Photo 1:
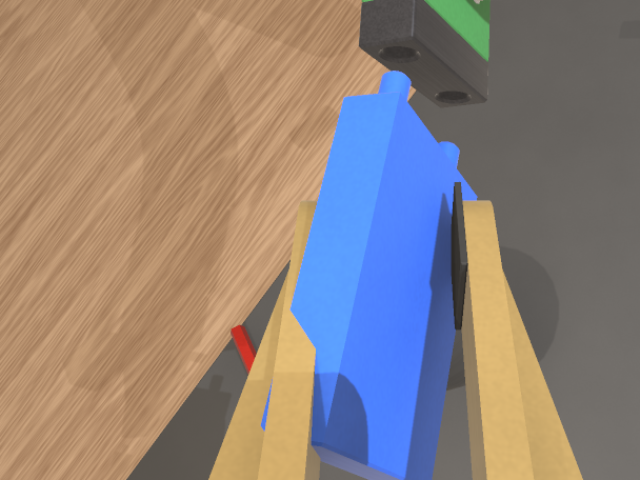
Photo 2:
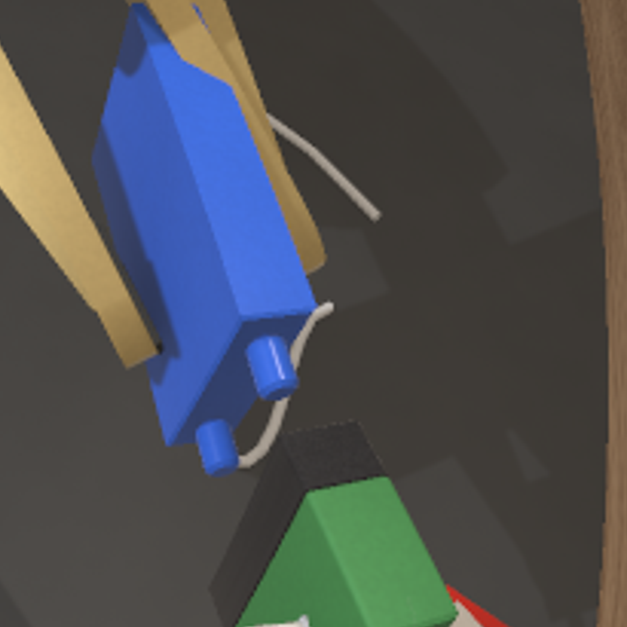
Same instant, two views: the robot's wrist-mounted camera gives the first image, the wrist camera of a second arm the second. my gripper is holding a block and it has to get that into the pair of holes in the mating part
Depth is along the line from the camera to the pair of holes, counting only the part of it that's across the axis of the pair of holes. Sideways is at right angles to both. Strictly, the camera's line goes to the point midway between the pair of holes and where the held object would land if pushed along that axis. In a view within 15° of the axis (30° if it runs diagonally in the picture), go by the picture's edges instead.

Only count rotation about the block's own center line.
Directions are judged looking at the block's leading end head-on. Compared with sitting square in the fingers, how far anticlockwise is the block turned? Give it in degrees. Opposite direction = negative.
-25

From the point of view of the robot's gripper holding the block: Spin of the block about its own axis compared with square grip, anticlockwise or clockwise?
Anticlockwise

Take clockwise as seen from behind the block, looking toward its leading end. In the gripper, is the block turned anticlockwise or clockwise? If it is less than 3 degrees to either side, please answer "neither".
Anticlockwise

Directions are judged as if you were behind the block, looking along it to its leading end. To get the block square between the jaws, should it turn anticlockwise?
No
